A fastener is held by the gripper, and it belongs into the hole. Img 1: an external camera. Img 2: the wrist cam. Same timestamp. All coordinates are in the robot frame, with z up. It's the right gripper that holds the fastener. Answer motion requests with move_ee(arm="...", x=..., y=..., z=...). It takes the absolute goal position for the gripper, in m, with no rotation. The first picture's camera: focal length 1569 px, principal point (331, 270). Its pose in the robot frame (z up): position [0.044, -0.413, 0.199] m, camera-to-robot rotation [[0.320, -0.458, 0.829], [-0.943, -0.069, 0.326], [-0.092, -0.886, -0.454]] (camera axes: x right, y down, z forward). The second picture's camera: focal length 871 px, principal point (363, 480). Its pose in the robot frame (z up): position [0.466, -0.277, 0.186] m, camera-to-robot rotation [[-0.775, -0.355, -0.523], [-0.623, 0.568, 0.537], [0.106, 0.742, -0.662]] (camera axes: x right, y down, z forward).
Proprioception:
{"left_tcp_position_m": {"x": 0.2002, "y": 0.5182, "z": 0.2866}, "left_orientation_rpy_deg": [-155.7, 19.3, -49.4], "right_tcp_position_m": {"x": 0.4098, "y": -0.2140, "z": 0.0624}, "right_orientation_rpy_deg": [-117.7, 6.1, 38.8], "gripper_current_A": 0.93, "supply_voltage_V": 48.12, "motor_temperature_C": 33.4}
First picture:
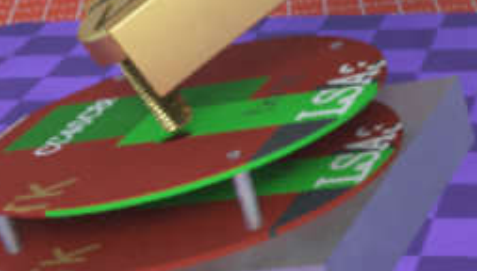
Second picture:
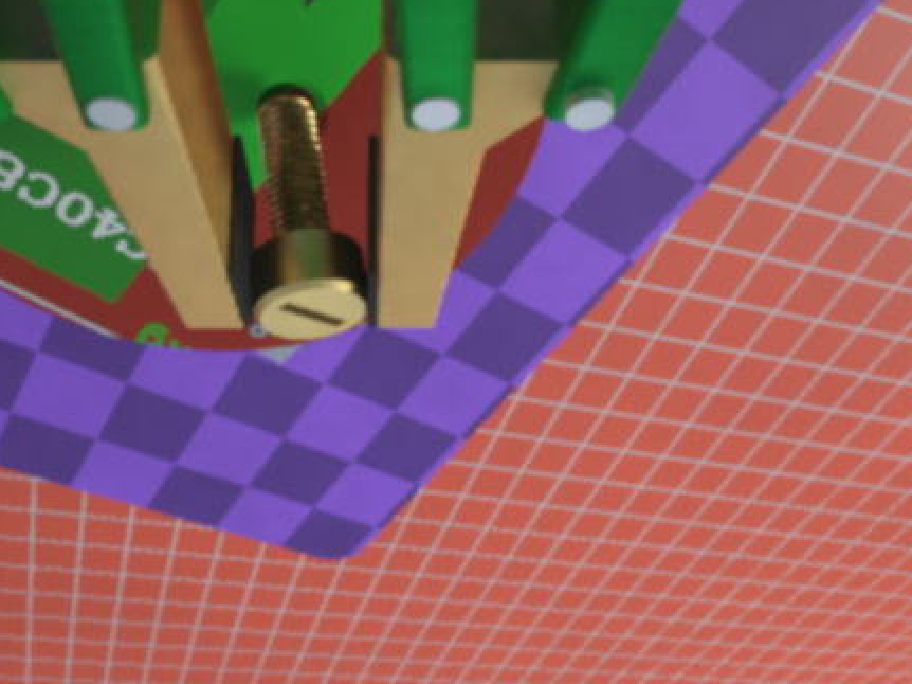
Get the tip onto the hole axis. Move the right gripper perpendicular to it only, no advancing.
move_ee(arm="right", x=0.4086, y=-0.2125, z=0.0622)
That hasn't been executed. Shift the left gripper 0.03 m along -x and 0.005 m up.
move_ee(arm="left", x=0.1702, y=0.5182, z=0.2916)
